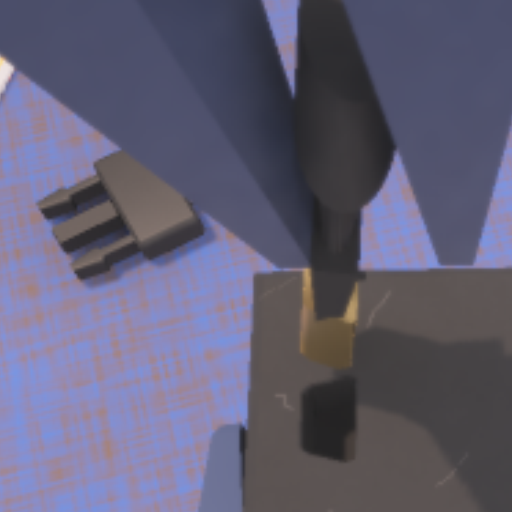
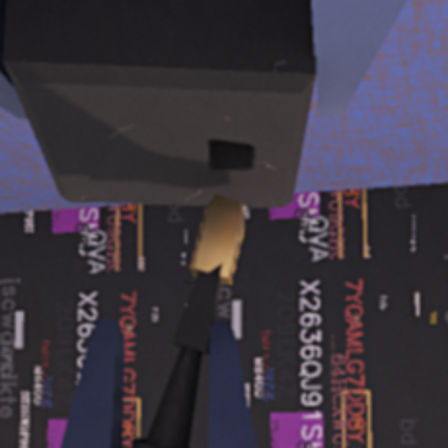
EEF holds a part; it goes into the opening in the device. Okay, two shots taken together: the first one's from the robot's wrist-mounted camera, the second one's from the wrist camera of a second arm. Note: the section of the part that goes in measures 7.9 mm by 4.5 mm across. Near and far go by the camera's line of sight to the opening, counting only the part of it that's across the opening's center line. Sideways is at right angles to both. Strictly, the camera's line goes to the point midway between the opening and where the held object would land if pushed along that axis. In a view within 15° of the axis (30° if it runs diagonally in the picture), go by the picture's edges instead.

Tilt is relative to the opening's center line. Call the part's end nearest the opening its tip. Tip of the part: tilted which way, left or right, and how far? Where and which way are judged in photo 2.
14° to the right
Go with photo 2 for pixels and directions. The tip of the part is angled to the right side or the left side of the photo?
It is angled to the right side.
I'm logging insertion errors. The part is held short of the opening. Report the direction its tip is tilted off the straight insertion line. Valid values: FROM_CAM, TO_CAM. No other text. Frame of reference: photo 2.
TO_CAM
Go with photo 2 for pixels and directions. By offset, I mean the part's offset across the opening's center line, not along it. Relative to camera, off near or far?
Far
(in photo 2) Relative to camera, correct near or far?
Near
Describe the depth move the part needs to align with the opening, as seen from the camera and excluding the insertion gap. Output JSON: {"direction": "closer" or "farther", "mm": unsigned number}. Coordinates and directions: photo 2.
{"direction": "closer", "mm": 6}
